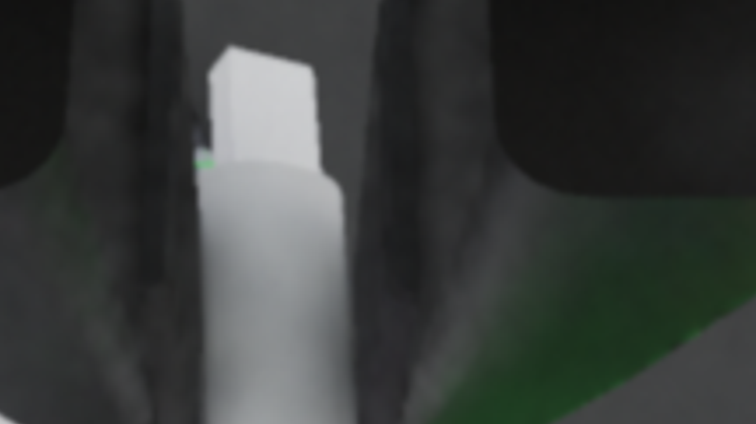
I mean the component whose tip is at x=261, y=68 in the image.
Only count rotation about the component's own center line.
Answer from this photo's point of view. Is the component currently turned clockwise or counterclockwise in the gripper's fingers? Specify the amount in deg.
27° clockwise
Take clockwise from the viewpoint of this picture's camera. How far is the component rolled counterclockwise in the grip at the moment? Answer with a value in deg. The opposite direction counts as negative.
-27
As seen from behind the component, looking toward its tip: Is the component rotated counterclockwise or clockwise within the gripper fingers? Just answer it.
Clockwise
